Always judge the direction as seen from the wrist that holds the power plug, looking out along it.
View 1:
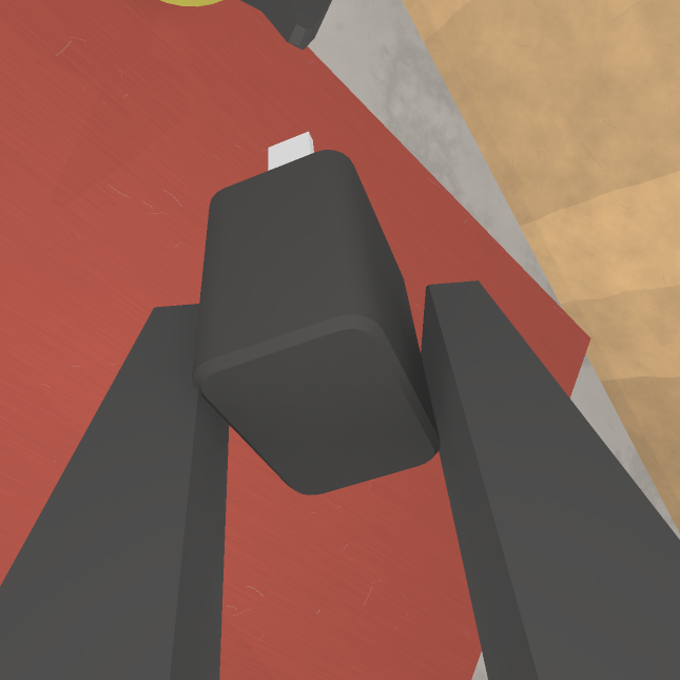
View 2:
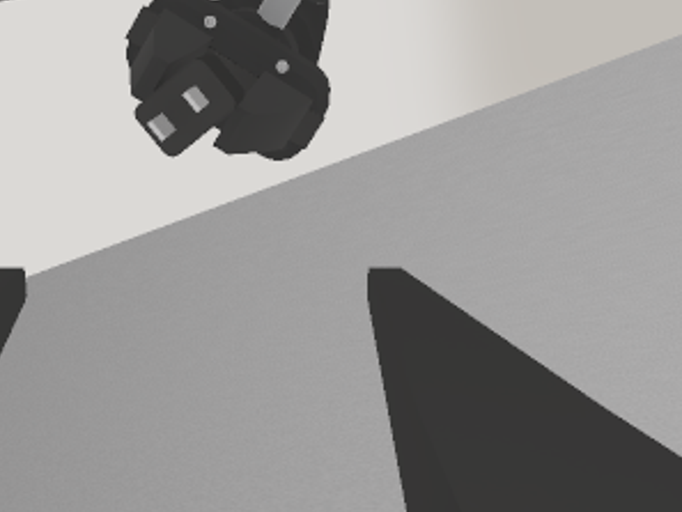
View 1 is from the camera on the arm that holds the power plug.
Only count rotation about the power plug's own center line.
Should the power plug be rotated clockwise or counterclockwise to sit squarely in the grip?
clockwise
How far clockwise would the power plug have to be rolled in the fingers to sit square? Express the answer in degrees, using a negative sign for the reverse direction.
19.5
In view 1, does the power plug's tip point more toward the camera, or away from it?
away
